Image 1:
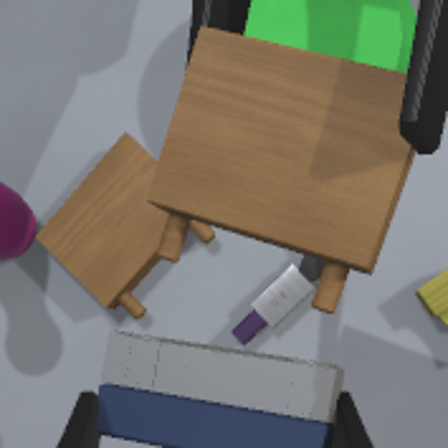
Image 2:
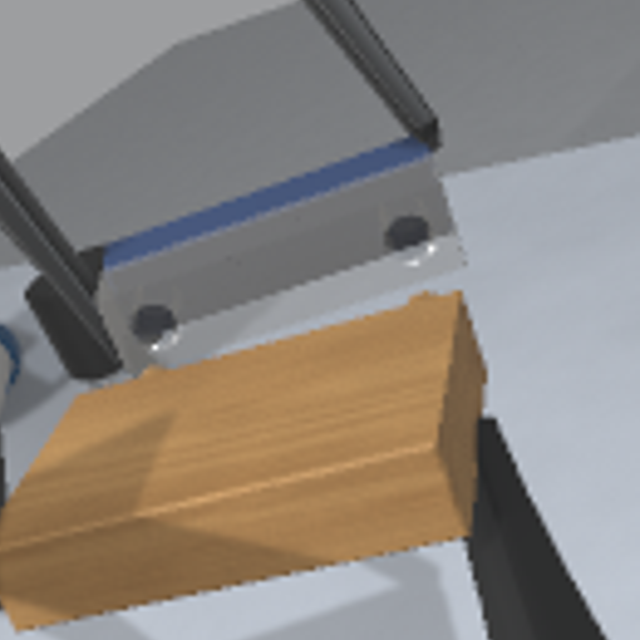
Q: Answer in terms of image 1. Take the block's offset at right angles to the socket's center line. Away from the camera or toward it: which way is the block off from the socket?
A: away

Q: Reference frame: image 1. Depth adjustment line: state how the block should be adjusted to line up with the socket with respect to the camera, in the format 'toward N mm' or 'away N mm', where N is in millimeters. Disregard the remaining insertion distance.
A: toward 2.4 mm

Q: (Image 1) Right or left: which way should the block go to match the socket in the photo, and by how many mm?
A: Left, 0.9 mm

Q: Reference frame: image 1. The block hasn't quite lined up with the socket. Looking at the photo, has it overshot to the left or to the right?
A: It has overshot to the right.

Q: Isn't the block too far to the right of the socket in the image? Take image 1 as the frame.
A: Yes

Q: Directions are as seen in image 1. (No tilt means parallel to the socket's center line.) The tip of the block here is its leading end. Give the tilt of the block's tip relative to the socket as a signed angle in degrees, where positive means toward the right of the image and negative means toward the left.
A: -9°

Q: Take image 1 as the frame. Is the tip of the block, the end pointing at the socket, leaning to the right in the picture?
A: No

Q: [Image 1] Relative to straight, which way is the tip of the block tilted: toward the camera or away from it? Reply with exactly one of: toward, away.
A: away
